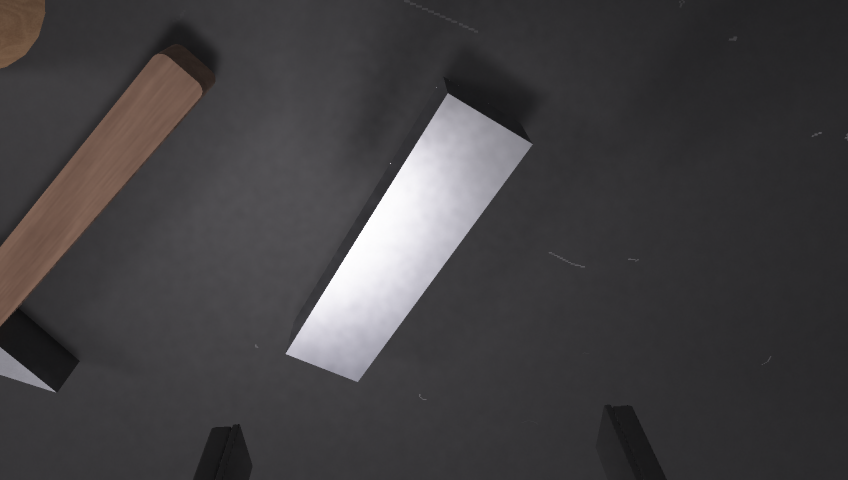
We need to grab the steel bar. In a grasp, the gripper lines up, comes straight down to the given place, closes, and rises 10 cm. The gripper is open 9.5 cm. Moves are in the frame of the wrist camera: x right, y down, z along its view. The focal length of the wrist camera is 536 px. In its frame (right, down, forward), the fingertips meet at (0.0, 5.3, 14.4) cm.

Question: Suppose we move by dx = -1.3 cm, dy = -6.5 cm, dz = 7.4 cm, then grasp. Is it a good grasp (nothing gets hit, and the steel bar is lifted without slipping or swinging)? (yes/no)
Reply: no
